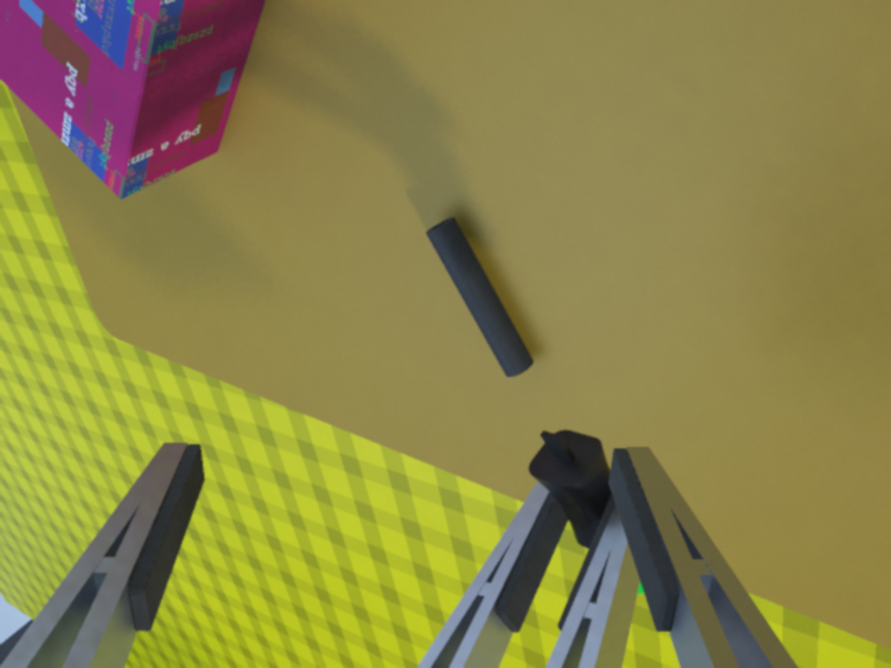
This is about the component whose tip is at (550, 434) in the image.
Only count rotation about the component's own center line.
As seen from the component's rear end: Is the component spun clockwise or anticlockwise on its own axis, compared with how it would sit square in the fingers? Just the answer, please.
anticlockwise

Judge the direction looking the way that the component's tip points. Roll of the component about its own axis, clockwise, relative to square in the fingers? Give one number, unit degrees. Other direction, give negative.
-13
